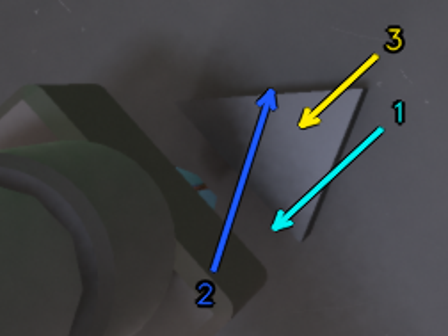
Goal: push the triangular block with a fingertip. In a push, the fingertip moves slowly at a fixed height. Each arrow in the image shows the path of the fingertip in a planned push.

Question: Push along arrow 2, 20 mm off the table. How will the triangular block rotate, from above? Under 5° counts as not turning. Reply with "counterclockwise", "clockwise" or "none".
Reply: clockwise
